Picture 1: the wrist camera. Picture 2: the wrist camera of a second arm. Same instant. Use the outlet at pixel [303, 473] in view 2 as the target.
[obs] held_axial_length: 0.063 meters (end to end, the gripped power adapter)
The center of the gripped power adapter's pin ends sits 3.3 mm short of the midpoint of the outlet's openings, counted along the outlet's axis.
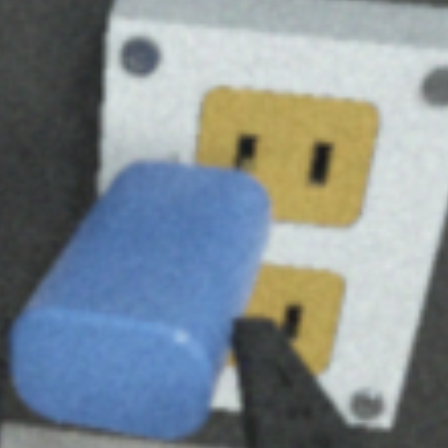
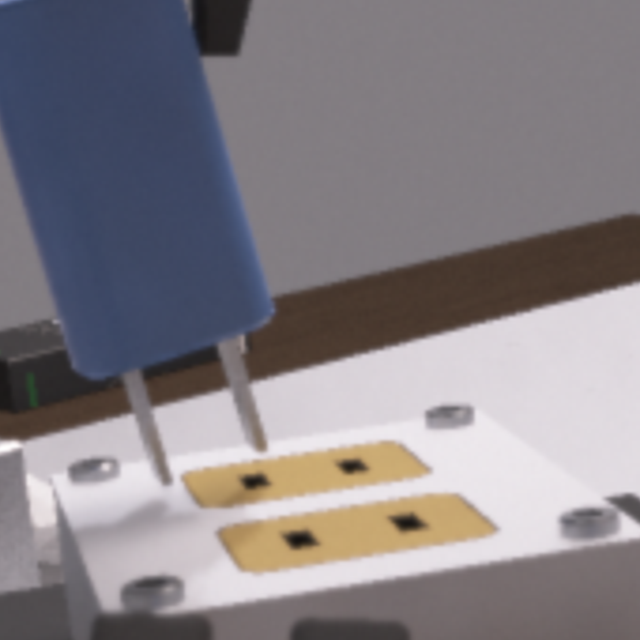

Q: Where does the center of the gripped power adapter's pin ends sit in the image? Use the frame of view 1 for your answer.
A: (211, 171)
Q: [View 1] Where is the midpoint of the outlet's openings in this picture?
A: (282, 160)
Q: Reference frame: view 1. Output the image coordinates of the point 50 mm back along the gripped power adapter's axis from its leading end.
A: (134, 324)
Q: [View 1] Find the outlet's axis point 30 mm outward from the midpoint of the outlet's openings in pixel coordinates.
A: (285, 246)
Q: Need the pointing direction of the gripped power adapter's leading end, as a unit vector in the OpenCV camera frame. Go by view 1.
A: [0.27, -0.52, 0.81]
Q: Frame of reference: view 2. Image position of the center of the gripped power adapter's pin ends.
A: (211, 465)
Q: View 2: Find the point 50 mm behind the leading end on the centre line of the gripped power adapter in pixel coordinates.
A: (97, 84)
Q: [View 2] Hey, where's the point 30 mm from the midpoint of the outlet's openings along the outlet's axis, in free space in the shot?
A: (276, 242)
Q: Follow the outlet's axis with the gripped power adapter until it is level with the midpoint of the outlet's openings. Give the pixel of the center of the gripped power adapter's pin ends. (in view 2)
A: (214, 490)
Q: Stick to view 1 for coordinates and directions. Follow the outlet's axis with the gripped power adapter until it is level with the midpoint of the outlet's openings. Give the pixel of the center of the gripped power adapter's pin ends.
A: (212, 163)
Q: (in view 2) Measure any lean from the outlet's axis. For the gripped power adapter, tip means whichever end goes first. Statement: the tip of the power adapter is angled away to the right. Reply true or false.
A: true
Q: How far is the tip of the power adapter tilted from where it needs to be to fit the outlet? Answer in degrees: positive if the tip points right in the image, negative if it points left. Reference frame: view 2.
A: +9°
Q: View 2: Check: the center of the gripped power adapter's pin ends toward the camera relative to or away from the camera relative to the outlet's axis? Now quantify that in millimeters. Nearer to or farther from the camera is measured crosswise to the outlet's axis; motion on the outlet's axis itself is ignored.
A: Toward, 3.5 mm
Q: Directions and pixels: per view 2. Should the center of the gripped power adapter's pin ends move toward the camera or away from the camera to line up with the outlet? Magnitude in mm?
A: Away, 3.5 mm
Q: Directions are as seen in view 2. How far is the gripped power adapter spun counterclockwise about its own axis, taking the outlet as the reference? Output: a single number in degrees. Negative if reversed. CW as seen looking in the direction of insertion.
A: +4
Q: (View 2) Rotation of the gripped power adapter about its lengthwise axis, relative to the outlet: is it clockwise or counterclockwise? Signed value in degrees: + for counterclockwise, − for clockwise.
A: +4
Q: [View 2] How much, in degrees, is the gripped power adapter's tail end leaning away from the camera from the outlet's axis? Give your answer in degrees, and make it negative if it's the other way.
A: -1
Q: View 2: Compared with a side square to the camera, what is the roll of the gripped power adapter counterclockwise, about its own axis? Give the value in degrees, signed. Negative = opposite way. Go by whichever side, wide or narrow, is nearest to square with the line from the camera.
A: +8
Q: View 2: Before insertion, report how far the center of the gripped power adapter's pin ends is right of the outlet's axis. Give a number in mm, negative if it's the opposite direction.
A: -11.4
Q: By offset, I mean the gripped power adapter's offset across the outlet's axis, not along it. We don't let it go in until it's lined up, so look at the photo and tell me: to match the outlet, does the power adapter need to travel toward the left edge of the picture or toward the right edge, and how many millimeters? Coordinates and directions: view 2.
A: Toward the right edge, 11.4 mm
